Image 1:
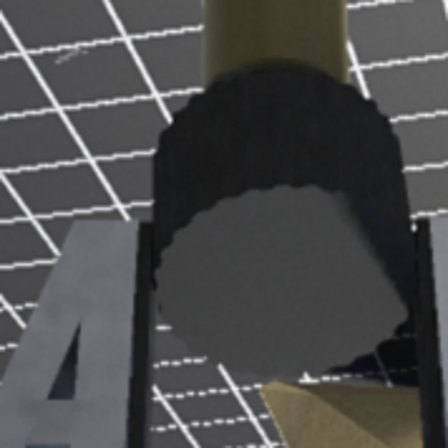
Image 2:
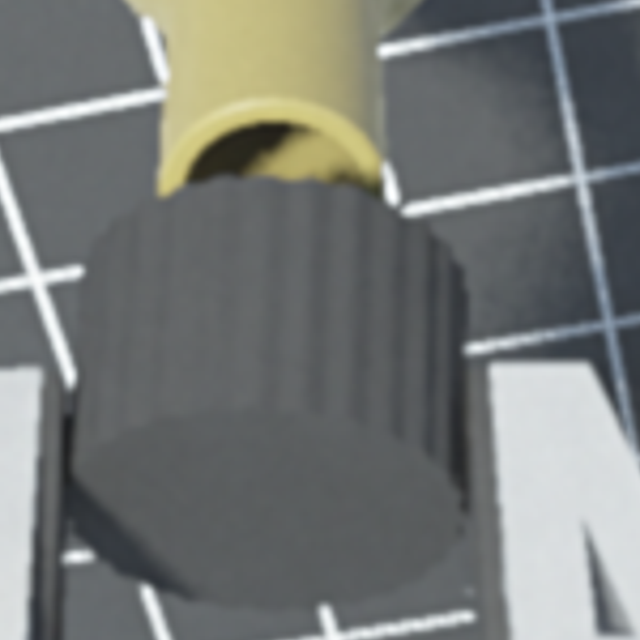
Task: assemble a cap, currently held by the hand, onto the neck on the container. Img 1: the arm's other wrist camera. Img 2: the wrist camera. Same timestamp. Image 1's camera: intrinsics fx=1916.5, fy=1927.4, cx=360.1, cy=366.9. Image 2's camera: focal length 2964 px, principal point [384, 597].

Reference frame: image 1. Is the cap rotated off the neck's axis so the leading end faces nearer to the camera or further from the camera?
further
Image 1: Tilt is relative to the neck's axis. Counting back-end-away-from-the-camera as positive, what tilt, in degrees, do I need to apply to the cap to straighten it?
19 degrees
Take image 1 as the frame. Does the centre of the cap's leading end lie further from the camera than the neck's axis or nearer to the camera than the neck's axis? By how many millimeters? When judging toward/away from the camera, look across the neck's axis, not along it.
1 mm nearer
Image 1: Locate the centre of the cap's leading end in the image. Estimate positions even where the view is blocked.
[277, 168]
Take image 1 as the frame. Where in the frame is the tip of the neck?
[276, 101]
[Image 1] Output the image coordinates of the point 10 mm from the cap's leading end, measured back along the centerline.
[285, 266]
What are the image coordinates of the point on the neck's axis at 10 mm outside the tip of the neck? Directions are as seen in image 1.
[278, 223]
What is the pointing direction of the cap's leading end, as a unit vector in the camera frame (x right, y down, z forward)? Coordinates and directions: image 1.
[-0.08, -0.73, 0.68]
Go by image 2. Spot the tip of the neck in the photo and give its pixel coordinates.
[274, 198]
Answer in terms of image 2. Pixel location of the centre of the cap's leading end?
[274, 291]
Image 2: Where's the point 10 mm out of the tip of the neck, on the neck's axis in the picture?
[274, 327]
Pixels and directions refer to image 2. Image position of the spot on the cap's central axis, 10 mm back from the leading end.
[266, 478]
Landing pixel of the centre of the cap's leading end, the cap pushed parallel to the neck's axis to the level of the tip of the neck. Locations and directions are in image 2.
[274, 214]
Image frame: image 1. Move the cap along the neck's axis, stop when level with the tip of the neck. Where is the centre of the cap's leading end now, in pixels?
[276, 94]
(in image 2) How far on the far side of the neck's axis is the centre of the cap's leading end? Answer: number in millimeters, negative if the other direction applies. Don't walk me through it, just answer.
+1
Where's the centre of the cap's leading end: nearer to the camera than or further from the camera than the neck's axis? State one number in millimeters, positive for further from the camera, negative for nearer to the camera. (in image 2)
+1
